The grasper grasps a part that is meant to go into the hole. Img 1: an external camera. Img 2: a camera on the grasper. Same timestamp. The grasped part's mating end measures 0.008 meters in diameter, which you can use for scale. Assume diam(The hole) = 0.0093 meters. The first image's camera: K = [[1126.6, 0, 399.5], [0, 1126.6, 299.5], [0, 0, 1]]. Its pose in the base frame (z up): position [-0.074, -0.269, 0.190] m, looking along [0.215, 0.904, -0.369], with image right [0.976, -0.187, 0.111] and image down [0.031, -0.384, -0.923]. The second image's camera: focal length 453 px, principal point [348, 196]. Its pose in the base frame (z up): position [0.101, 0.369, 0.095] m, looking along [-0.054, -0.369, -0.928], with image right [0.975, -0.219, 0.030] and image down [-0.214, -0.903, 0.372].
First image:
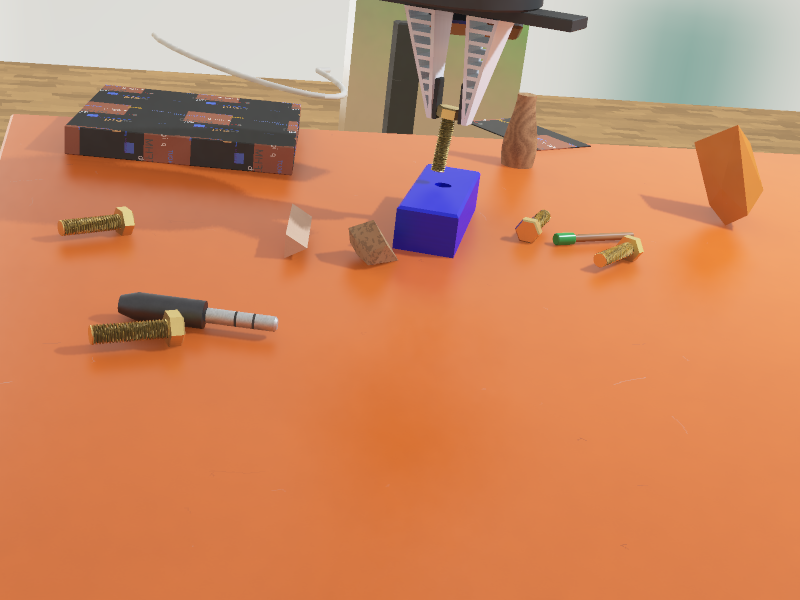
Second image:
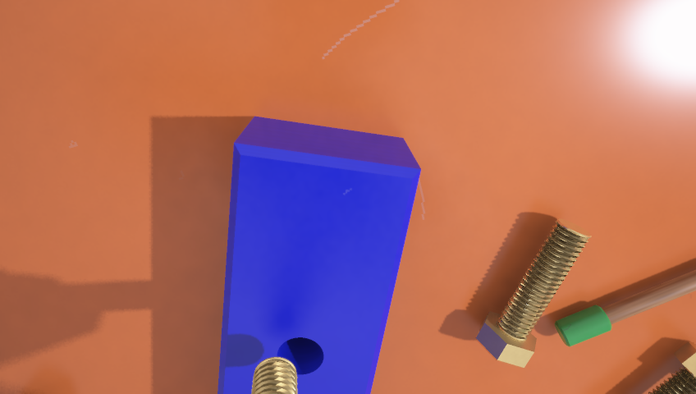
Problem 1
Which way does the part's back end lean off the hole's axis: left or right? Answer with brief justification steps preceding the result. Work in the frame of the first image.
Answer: Leading end at [437, 170]
30 mm back along its center line: [448, 117]
If it were straight, that would be at [444, 116]
The difference has a component of 4.6 px right
At about 1.86 px/mm, that's 4.6 / 1.86 = 2.5 mm
Its back end leans asin(2.5 / 30) = 5° that way, so its leading end points left
Final answer: right
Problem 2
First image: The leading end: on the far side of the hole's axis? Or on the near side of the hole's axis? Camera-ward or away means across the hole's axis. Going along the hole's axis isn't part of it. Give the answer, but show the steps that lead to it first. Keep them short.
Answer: The first image: leading end at [437, 170], hole at [443, 185]
The second image: leading end at [275, 373], hole at [300, 356]
Let g be the gap along the axis, d the offset away from the first image's camera, and s the offset to the right in the first image
s ≈ -4.1 mm
In the first image it looks 7.4 mm out along the axis: 0.96 g + 0.27 d = 7.4
In the second image it looks 3.2 mm out along the axis: 0.66 g - 0.75 d - 0.06 s = 3.2
Solving: g = 7.1 mm, d = 2.3 mm
Final answer: far side
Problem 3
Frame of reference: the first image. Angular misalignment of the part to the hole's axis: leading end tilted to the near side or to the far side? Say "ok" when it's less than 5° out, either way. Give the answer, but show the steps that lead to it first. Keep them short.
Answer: If it were straight, the part would be seen about 75° from end-on
It's seen about 78° from end-on
Its back end leans 78 - 75 = 3° to the far side, so its leading end points to the near side
Final answer: ok
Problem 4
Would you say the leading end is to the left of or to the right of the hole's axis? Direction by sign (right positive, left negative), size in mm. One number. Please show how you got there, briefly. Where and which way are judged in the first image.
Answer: Leading end at [437, 170], hole at [443, 185]
Gap along the axis ≈ 7.1 mm
Pushed straight in, it lands at [435, 183]
Its miss has a component of 7.4 px left
Scale that way ≈ 1.82 px/mm
Offset = 7.4 / 1.82 = 4.1 mm
Final answer: -4.1
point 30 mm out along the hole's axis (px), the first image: [450, 131]
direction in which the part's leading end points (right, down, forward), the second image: [-0.11, -0.32, 0.94]
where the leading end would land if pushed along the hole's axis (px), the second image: [279, 347]
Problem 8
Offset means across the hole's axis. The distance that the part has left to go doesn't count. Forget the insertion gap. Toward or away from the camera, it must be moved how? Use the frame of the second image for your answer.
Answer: Away from the camera
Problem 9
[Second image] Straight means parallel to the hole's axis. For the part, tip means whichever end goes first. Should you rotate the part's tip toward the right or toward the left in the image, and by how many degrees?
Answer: Toward the right, 4°
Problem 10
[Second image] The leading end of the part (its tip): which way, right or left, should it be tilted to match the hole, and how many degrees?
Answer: Right, 4°
